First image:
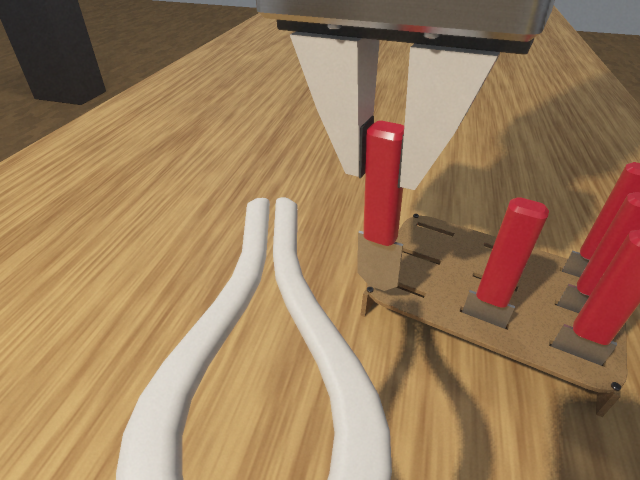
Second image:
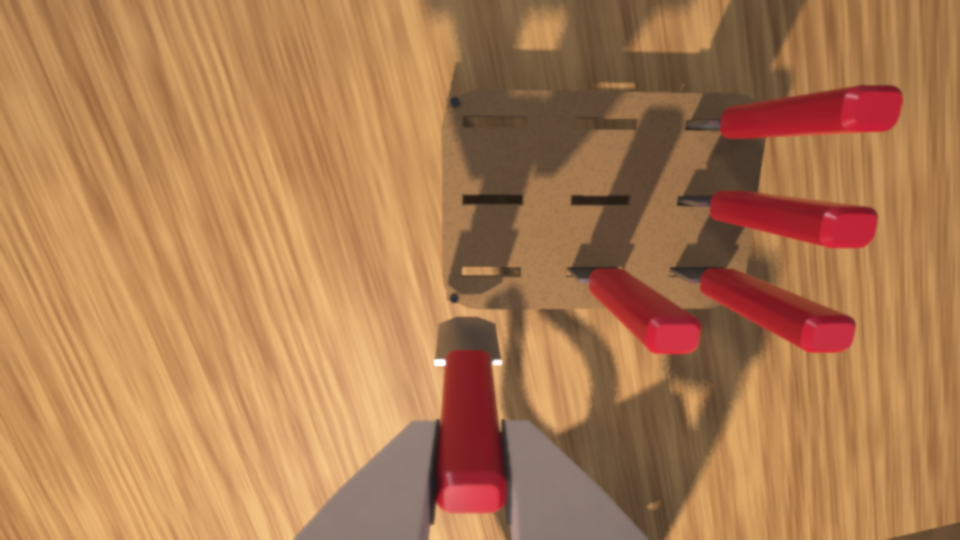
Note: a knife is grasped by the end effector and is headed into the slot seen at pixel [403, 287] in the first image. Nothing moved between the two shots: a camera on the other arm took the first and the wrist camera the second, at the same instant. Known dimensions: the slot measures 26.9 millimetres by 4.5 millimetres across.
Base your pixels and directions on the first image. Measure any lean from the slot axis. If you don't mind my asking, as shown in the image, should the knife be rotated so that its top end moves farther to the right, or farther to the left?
Its top end should move 2° farther to the right.

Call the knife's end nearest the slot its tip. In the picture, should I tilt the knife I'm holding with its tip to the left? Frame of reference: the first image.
Yes

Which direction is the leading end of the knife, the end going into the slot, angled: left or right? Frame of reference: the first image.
right

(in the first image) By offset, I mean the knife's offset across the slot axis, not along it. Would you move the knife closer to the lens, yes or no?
No

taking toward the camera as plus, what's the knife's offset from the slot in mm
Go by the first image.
+14.8 mm

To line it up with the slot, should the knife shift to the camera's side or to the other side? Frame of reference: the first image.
the other side

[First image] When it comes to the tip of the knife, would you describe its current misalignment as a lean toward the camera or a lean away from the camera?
Away

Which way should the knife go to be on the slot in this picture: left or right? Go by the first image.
right

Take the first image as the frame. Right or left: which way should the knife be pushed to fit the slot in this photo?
It should be pushed to the right.
